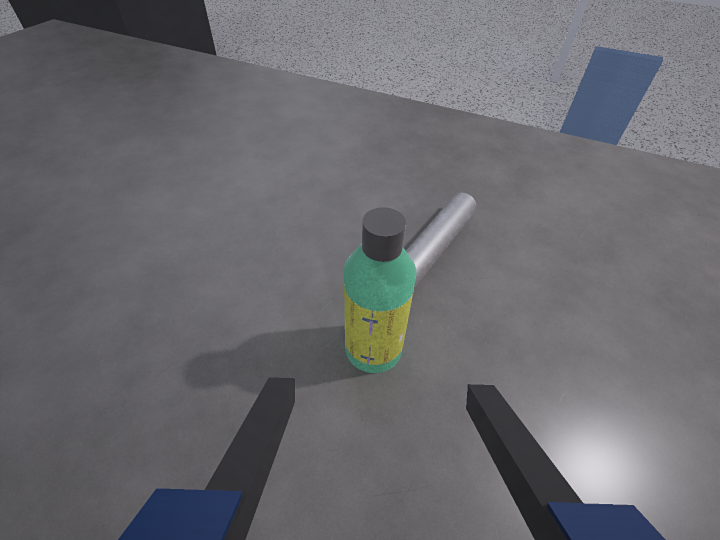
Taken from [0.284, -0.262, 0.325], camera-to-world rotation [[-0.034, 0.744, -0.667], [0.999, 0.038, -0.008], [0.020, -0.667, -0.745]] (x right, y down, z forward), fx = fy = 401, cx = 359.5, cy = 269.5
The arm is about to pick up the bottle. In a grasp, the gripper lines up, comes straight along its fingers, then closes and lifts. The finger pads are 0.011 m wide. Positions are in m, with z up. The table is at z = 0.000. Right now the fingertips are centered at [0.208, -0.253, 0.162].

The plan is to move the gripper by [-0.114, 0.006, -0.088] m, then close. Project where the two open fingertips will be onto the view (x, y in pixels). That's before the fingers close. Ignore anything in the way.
[335, 302] and [428, 305]

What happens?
It's held firmly, and lifts cleanly.

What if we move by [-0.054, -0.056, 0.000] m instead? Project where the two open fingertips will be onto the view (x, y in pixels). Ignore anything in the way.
[202, 286] and [343, 290]

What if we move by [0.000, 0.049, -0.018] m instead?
[405, 410] and [563, 415]

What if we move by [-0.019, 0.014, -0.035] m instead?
[333, 384] and [472, 389]

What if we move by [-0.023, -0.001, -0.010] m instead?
[302, 354] and [452, 359]
